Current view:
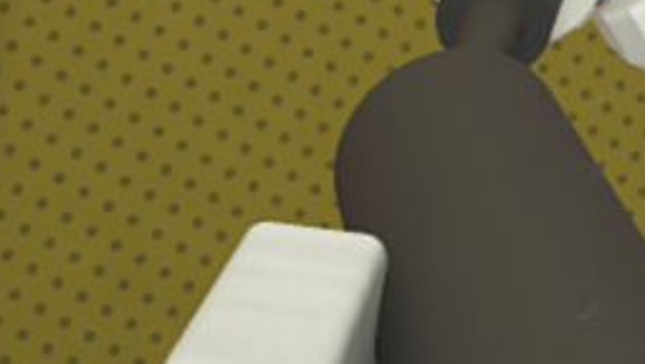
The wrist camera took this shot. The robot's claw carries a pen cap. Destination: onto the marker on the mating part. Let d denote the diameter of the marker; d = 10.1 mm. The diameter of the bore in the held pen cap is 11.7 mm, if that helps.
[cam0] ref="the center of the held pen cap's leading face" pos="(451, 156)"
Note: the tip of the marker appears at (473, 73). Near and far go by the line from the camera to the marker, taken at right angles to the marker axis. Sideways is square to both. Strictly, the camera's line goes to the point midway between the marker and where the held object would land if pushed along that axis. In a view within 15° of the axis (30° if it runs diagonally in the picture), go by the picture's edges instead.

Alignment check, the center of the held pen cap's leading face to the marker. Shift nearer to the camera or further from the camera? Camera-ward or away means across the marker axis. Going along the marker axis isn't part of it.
Nearer
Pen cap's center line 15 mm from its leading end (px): (508, 289)
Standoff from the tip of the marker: 7.5 mm
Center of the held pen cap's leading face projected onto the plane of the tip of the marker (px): (469, 108)
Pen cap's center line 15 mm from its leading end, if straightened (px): (403, 284)
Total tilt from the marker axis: 21°
